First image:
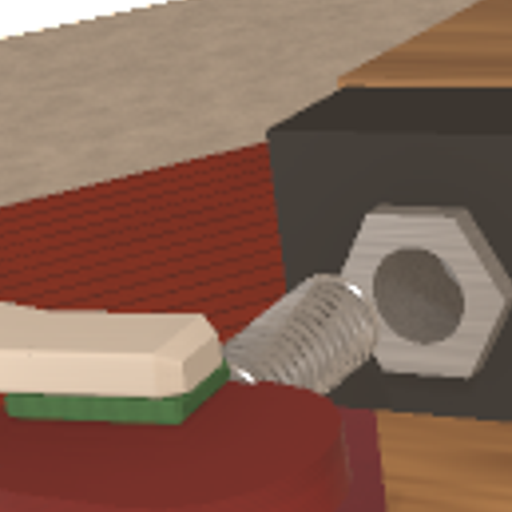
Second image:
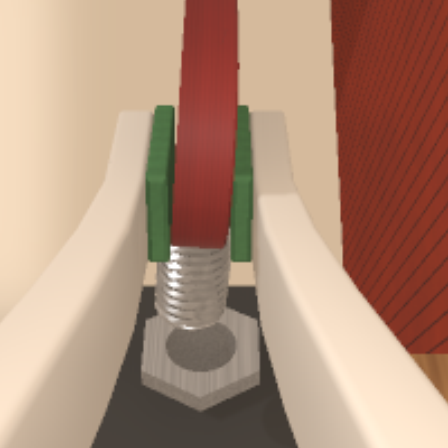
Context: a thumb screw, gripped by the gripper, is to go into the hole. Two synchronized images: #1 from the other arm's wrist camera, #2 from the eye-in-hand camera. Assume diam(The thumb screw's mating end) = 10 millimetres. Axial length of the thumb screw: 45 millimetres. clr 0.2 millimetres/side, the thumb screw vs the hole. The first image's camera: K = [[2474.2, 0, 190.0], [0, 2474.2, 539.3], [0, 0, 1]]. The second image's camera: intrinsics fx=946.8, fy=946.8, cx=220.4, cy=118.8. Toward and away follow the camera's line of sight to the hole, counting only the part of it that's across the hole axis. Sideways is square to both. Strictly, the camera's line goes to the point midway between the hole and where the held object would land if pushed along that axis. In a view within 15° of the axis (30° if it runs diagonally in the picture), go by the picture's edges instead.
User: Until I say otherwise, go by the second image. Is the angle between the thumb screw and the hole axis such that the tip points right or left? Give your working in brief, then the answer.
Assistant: Tip at (190, 305)
30 mm back along its center line: (203, 128)
If it were straight, that would be at (186, 124)
The difference has a component of 17.2 px right
At about 8.33 px/mm, that's 17.2 / 8.33 = 2.1 mm
Its rear end leans asin(2.1 / 30) = 4° that way, so its tip points left
So: left
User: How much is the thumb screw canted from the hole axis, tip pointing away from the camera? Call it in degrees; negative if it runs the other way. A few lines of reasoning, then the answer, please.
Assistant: Tip at (190, 305)
30 mm back along its center line: (203, 128)
If it were straight, that would be at (186, 124)
The difference has a component of 3.7 px towards the camera
At about 4.64 px/mm, that's 3.7 / 4.64 = 0.8 mm
Its rear end leans asin(0.8 / 30) = 2° that way, so its tip points away from the camera
So: 2
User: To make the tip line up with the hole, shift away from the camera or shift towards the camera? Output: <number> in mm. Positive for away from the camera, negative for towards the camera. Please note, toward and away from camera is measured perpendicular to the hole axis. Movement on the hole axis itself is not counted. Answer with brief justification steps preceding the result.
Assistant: The second image: tip at (190, 305), hole at (201, 344)
The first image: tip at (338, 318), hole at (418, 296)
Let g be the gap along the axis, d the offset away from the second image's camera, and s the offset to the right in the second image
s ≈ -1.4 mm
In the second image it looks 5.3 mm out along the axis: 0.68 g + 0.73 d + 0.01 s = 5.3
In the first image it looks 7.6 mm out along the axis: 0.57 g - 0.7 d + 0.44 s = 7.6
Solving: g = 10.9 mm, d = -2.9 mm
So: 2.9
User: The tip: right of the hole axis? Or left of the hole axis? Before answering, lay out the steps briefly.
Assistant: Tip at (190, 305), hole at (201, 344)
Gap along the axis ≈ 10.9 mm
Pushed straight in, it lands at (191, 360)
Its miss has a component of 9.7 px left
Scale that way ≈ 6.87 px/mm
Offset = 9.7 / 6.87 = 1.4 mm
So: left
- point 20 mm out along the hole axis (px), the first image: (320, 365)
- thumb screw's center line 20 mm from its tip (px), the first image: (230, 405)
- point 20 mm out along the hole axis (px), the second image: (199, 240)
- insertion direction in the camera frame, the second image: [0.00, 0.83, 0.55]
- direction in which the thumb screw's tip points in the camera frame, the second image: [-0.07, 0.82, 0.57]
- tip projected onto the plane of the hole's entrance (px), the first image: (390, 282)
